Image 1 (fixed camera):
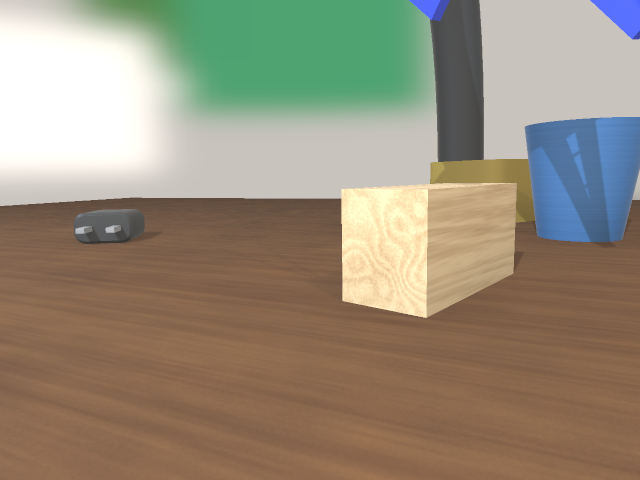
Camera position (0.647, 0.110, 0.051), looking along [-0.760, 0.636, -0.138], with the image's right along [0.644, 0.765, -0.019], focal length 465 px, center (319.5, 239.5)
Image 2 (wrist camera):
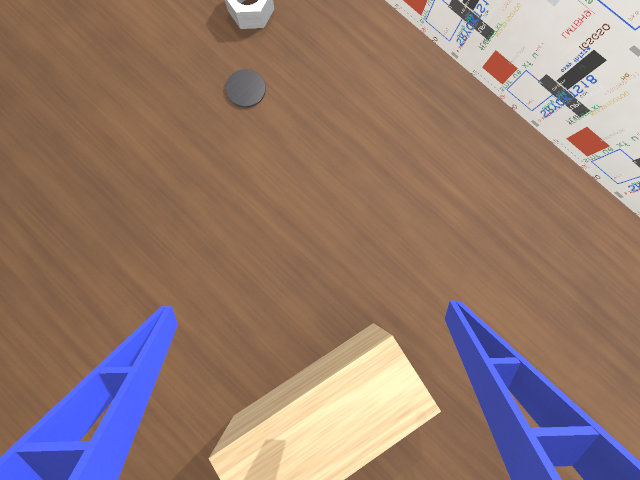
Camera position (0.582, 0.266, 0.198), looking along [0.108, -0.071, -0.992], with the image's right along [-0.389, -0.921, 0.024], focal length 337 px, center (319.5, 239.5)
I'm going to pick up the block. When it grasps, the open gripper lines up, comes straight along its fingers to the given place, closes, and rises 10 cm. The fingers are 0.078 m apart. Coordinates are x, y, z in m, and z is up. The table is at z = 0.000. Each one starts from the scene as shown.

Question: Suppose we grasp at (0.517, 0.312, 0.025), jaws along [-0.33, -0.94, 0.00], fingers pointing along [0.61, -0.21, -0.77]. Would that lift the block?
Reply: No.

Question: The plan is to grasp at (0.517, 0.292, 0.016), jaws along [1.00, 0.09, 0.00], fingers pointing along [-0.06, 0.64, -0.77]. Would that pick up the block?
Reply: Yes.

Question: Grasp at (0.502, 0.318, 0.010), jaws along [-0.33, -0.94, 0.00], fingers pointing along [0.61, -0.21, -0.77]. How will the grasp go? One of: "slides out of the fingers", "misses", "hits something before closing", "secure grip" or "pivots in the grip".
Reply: slides out of the fingers

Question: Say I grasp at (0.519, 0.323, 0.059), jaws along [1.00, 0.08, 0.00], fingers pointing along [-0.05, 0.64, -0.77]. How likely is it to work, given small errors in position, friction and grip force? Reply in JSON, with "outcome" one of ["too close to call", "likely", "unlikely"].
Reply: {"outcome": "unlikely"}

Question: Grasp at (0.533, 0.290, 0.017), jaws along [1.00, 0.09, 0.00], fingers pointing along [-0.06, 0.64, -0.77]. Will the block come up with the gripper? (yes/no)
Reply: yes

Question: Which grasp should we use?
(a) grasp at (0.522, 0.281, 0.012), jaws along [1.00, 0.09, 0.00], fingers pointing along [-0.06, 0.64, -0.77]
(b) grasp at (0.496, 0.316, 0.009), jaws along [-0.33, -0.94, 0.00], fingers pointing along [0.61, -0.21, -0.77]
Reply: (a)

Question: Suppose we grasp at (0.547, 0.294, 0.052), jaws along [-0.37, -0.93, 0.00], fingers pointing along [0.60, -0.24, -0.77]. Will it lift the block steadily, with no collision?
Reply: No.

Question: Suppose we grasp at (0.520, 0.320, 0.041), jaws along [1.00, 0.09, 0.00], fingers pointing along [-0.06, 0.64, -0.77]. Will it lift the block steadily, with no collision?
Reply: Yes

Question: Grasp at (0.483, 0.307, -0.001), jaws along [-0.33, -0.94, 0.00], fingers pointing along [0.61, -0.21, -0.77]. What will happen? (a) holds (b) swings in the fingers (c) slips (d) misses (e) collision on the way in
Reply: e
